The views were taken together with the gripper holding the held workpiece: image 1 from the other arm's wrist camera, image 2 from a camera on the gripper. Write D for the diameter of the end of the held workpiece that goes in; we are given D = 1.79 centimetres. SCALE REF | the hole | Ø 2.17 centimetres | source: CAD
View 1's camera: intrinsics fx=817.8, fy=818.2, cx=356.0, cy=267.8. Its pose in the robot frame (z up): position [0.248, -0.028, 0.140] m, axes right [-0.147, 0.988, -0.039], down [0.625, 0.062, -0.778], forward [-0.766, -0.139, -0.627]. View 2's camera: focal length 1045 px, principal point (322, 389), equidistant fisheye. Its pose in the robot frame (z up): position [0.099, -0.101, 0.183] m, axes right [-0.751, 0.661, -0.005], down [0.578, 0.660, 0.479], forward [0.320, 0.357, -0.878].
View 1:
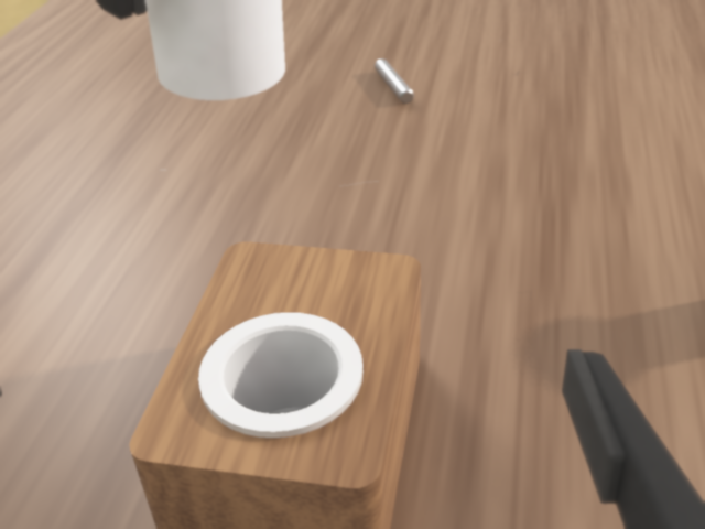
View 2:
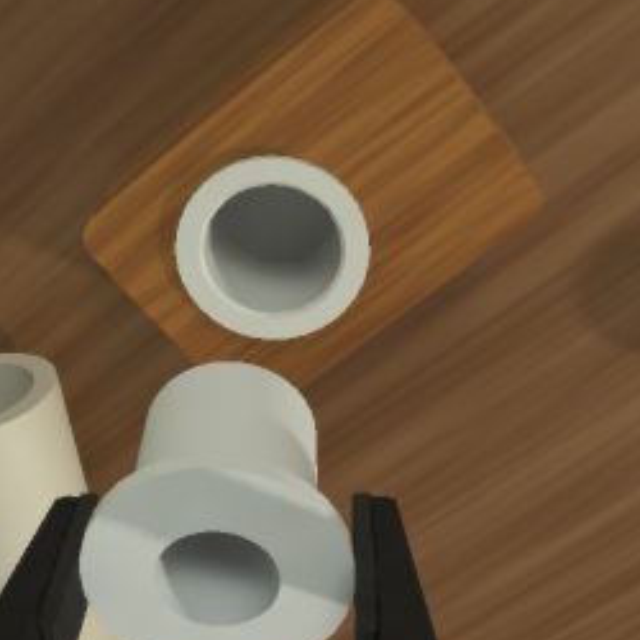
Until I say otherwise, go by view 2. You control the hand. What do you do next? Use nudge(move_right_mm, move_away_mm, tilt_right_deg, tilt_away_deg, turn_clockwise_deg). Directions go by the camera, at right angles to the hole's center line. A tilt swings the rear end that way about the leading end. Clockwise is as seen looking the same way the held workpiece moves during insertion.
nudge(1.9, 2.2, -2, -2, 0)
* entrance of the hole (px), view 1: (280, 367)
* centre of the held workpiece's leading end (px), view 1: (221, 69)
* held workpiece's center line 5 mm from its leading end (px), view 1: (218, 36)
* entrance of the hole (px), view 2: (272, 251)
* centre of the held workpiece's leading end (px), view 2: (230, 436)
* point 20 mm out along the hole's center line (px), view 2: (265, 303)
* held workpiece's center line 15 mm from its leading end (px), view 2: (221, 525)
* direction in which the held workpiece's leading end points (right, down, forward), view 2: [-0.02, -0.52, 0.86]
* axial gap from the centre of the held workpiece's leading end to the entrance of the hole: 59.5 mm
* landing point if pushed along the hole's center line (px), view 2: (262, 237)
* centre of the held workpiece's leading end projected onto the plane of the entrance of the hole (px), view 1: (266, 364)
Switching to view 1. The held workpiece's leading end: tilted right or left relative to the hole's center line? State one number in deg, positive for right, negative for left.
-2.4
